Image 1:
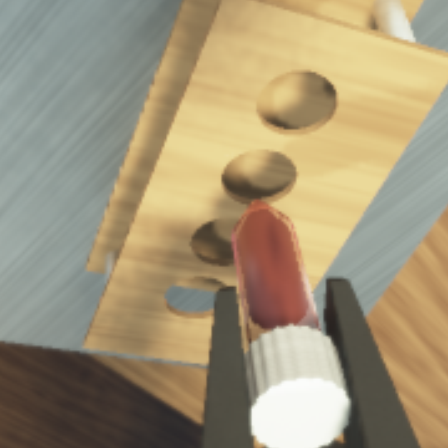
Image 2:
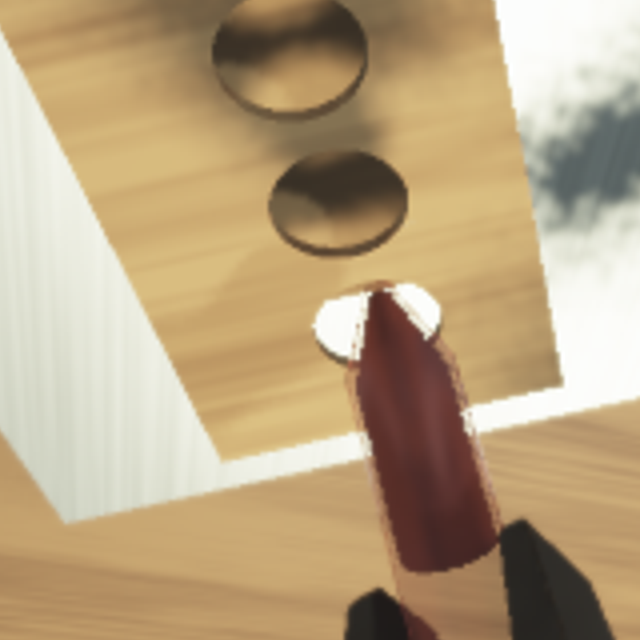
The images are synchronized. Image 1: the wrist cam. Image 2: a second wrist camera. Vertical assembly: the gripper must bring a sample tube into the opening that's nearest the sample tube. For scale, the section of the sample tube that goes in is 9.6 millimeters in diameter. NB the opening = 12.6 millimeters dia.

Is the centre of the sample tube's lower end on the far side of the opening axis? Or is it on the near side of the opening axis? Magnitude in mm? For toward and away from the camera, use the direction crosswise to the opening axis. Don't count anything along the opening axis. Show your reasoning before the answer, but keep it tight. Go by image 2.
Image 2: leading end at (377, 288), opening at (339, 206)
Image 1: leading end at (257, 206), opening at (259, 178)
Let g be the gap along the axis, d the offset away from image 2's camera, and s the offset to the right in image 2
s ≈ 2.4 mm
In image 2 it looks 7.3 mm out along the axis: 0.65 g + 0.76 d - 0.01 s = 7.3
In image 1 it looks 4.2 mm out along the axis: 0.69 g - 0.59 d - 0.42 s = 4.2
Solving: g = 9.1 mm, d = 1.8 mm
Answer: Far side, 1.8 mm
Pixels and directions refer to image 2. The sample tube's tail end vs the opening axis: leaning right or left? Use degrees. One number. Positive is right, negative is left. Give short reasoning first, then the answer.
Leading end at (377, 288)
30 mm back along its center line: (462, 599)
If it were straight, that would be at (419, 568)
The difference has a component of 39.9 px right
At about 13.02 px/mm, that's 39.9 / 13.02 = 3.1 mm
Its tail end leans asin(3.1 / 30) = 6° that way, so its leading end points left
Answer: 6
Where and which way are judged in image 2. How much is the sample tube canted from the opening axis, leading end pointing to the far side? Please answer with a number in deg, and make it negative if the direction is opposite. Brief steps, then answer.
Leading end at (377, 288)
30 mm back along its center line: (462, 599)
If it were straight, that would be at (419, 568)
The difference has a component of 45.1 px to the far side
At about 7.3 px/mm, that's 45.1 / 7.3 = 6.2 mm
Its tail end leans asin(6.2 / 30) = 12° that way, so its leading end points to the near side
Answer: -12
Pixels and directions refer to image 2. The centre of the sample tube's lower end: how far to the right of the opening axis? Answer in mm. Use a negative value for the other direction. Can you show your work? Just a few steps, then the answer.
Leading end at (377, 288), opening at (339, 206)
Gap along the axis ≈ 9.1 mm
Pushed straight in, it lands at (367, 218)
Its miss has a component of 26.3 px right
Scale that way ≈ 11.1 px/mm
Offset = 26.3 / 11.1 = 2.4 mm
Answer: 2.4
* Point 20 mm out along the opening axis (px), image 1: (272, 269)
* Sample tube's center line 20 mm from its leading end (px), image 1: (273, 281)
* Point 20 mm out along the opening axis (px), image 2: (360, 369)
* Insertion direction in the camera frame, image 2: [-0.14, -0.80, 0.59]
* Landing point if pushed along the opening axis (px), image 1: (251, 166)
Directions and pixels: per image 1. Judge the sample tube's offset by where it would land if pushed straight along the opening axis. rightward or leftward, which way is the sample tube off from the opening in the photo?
leftward
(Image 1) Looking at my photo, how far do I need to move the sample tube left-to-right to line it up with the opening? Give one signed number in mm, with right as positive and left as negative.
+0.9 mm
